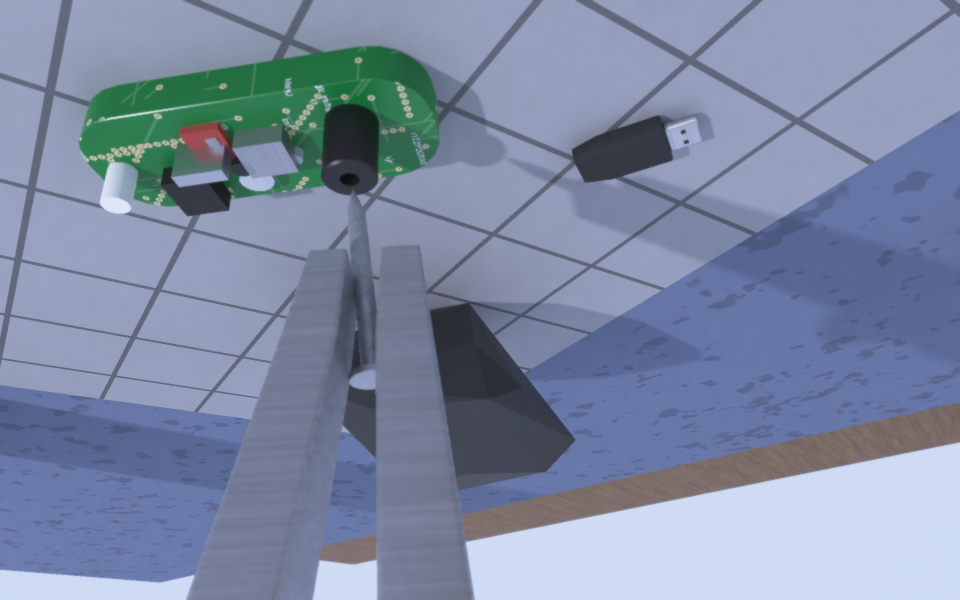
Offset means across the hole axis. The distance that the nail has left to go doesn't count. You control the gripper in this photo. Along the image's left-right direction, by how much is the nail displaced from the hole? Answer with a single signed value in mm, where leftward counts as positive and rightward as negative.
-0.7 mm

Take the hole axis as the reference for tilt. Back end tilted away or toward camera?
toward

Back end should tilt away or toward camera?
away

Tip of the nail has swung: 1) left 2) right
1

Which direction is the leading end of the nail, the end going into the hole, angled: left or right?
left

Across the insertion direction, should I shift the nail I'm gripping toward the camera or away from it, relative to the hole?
I should shift it away from the camera.

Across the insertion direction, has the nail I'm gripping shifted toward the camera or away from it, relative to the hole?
It has shifted toward the camera.

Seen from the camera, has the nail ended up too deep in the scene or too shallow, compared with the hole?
Too shallow
